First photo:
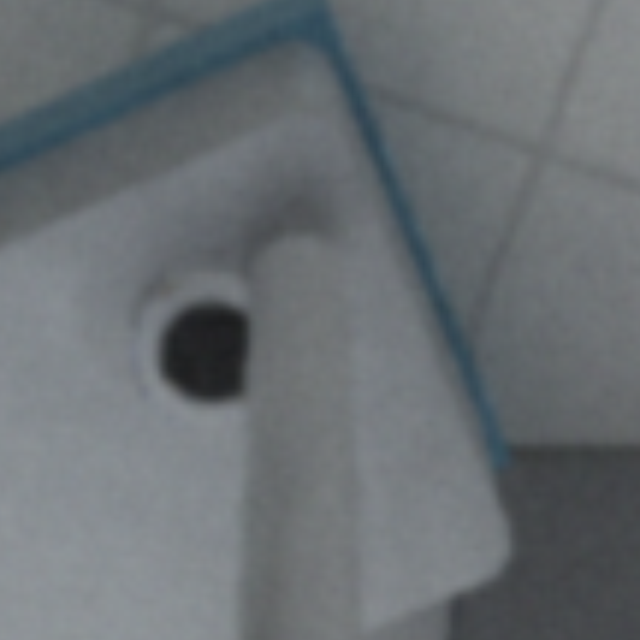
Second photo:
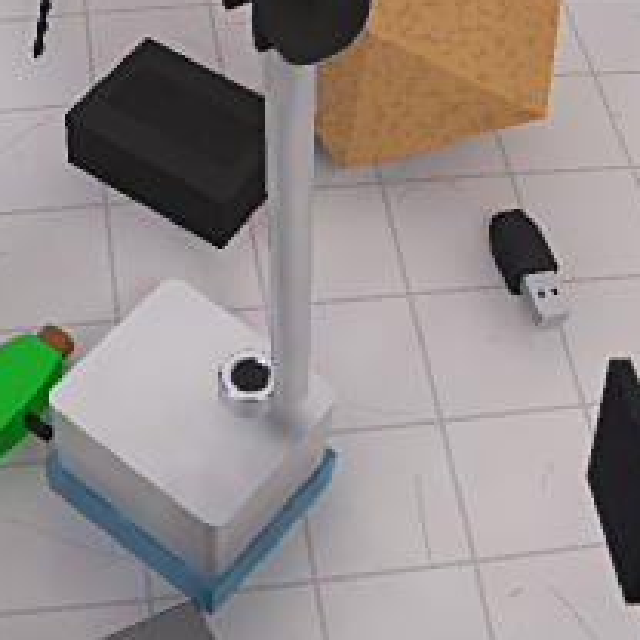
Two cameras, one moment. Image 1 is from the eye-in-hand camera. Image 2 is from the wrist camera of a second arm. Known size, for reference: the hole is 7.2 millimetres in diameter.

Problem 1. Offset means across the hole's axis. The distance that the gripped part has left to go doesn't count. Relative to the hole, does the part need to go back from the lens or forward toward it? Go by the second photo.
Back from the lens, 2.2 mm.

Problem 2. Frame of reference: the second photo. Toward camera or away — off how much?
2.2 mm toward the camera.

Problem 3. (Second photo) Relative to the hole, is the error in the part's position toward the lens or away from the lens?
Toward the lens

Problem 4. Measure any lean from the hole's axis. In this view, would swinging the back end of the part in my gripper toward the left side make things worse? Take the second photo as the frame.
Yes

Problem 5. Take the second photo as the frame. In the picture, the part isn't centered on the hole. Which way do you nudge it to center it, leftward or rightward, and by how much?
Leftward, 7.9 mm

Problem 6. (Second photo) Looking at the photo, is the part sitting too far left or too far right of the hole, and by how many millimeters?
Too far right, 7.9 mm

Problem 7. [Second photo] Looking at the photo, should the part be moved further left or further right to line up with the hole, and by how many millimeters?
Further left, 7.9 mm
